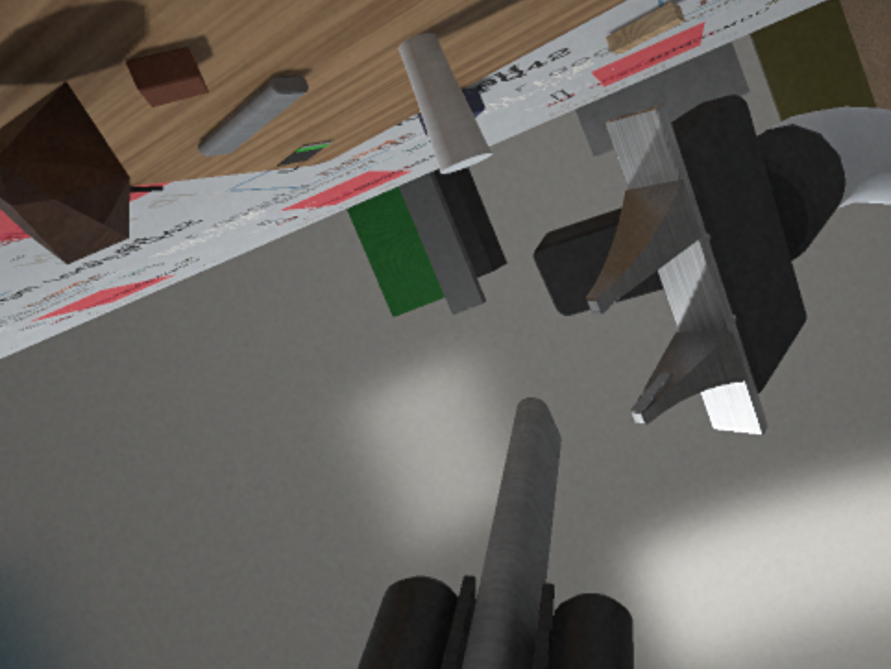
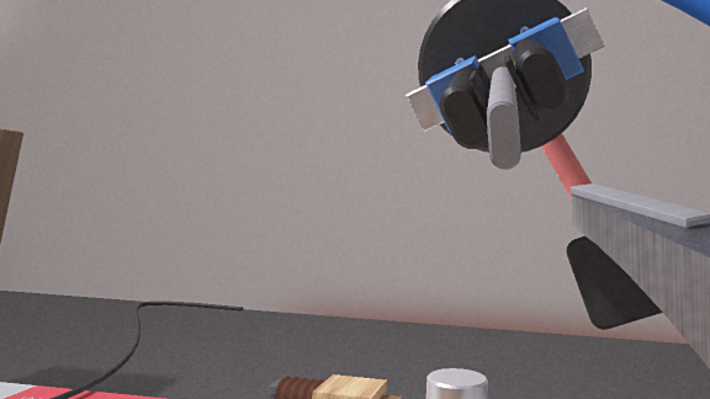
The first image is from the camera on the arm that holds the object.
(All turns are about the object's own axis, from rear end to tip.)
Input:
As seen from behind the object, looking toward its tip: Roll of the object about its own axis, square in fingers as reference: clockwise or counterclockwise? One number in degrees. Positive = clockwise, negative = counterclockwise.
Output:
-21.9

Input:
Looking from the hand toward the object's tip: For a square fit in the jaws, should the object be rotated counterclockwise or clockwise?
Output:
Clockwise

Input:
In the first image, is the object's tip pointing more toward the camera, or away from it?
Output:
Away

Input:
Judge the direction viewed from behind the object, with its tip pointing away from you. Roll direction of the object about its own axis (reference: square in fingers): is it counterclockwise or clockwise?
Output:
Counterclockwise
